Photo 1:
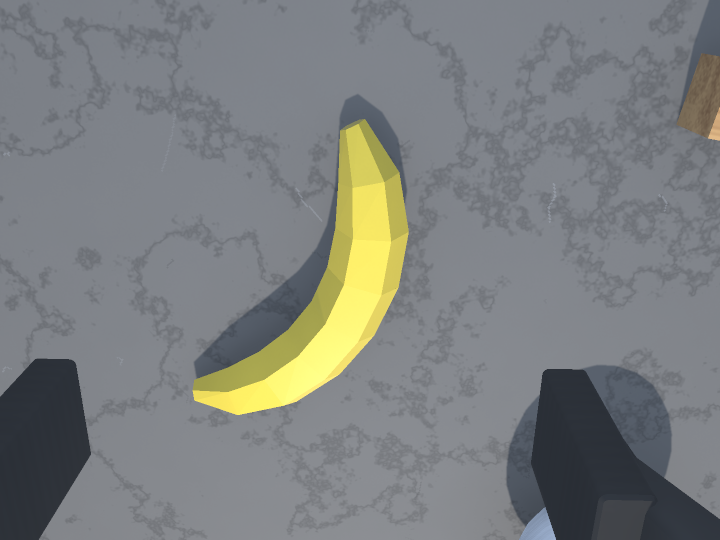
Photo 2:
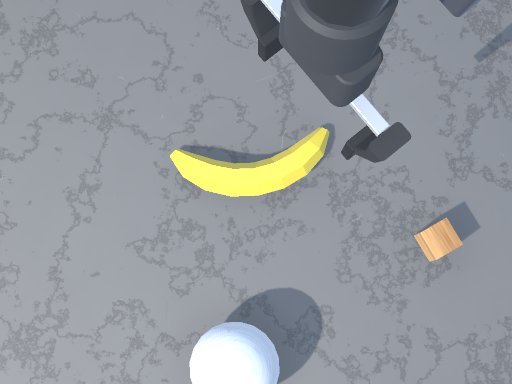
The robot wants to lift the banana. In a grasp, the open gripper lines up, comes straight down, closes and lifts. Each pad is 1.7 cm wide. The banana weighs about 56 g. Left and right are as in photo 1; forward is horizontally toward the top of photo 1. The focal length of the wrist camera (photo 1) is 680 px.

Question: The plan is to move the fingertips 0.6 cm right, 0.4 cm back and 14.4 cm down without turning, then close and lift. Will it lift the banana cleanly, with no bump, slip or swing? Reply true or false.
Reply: true

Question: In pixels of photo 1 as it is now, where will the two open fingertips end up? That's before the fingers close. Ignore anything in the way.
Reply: (254, 199) and (466, 203)

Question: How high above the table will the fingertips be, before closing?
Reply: 0.8 cm
